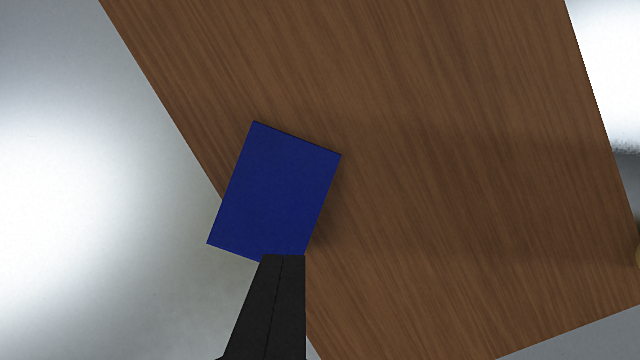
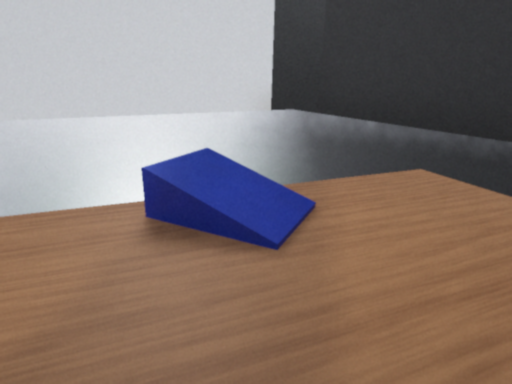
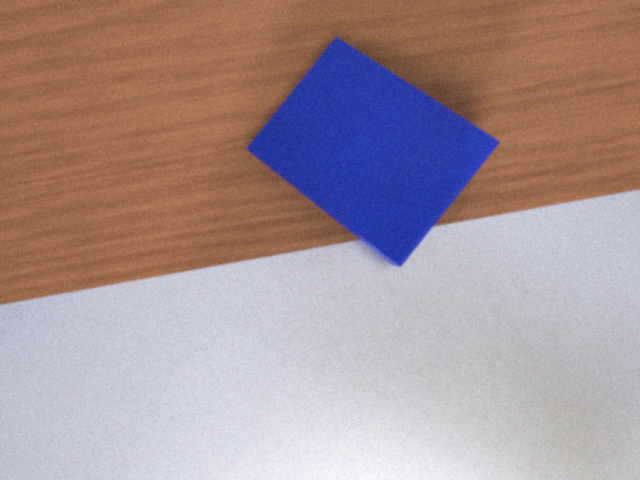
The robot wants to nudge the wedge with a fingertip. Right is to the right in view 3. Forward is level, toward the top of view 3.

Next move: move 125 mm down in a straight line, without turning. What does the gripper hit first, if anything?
Nothing
